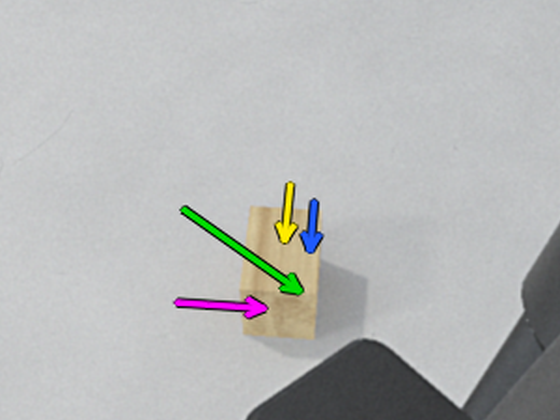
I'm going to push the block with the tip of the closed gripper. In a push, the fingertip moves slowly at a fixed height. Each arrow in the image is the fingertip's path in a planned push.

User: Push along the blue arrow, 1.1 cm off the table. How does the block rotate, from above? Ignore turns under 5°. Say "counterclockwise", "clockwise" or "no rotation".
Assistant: clockwise
